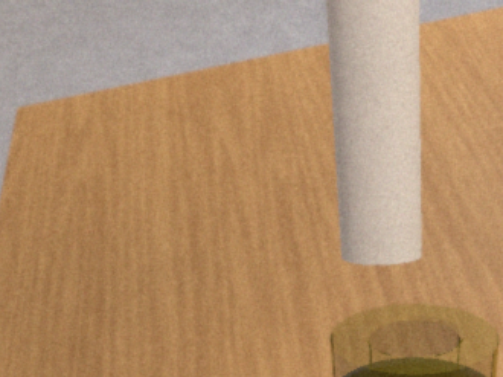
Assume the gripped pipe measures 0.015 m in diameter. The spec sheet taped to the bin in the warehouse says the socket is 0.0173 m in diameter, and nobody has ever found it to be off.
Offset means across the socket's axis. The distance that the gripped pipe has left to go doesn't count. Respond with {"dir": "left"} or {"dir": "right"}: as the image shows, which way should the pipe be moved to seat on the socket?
{"dir": "right"}
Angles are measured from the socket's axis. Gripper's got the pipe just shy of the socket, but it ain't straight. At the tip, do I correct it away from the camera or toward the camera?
Away
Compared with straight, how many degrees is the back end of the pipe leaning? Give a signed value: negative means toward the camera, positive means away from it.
+6°
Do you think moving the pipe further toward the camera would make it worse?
No
